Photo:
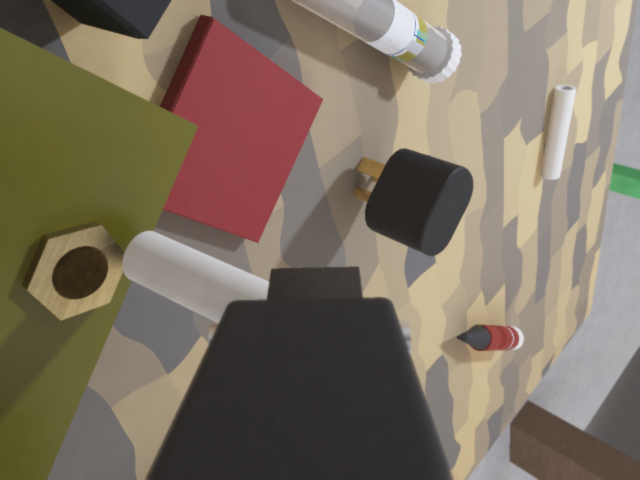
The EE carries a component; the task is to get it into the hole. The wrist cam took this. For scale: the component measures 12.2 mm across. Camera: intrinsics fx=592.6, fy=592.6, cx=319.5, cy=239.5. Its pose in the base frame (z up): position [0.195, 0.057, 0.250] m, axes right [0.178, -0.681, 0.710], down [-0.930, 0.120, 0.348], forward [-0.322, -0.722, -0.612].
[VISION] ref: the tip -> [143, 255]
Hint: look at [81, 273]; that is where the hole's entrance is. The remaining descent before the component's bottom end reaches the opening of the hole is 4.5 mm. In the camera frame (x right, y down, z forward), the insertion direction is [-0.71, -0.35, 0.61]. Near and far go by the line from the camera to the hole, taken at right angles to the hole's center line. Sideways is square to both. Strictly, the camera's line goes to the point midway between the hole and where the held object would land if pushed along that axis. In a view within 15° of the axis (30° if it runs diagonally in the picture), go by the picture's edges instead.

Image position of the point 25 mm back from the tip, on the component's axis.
[228, 295]
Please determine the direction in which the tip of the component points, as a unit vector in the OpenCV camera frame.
[-0.84, -0.32, 0.43]
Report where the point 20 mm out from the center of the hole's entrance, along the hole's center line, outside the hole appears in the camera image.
[127, 311]
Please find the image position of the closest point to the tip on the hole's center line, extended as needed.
[90, 280]
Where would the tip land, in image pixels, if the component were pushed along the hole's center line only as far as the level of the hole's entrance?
[133, 249]
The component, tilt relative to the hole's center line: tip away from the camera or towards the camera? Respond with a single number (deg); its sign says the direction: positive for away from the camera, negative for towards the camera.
-10
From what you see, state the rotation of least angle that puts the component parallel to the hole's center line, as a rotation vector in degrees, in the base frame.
[-13, 1, 0]
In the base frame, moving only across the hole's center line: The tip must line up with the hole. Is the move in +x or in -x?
-x
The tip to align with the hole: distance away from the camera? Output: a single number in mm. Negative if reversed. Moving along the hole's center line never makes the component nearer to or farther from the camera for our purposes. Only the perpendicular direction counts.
-6.6
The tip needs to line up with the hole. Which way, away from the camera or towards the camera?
Towards
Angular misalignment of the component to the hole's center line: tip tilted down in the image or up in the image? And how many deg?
Down, 8 deg
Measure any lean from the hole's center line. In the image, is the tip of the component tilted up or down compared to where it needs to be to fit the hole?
down
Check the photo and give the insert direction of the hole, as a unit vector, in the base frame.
[0.00, 0.00, -1.00]
